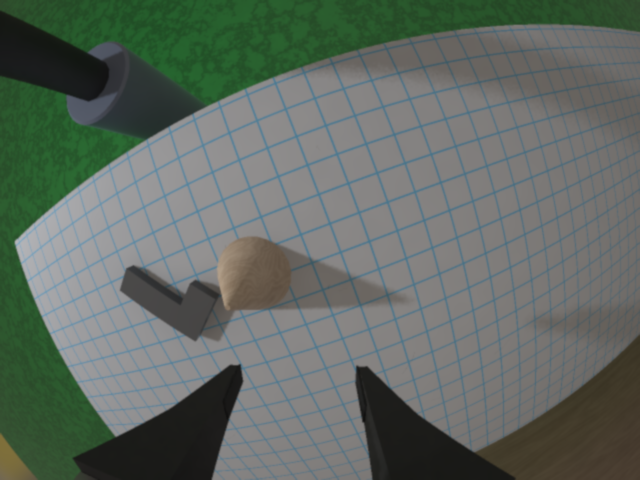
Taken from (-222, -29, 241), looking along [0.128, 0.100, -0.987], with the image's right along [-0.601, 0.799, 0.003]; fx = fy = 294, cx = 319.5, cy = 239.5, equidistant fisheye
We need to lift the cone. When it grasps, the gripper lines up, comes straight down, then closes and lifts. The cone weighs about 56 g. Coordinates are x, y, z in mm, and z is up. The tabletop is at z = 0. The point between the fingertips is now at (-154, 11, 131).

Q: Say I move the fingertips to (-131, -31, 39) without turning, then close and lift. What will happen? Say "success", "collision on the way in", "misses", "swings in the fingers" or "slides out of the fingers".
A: success
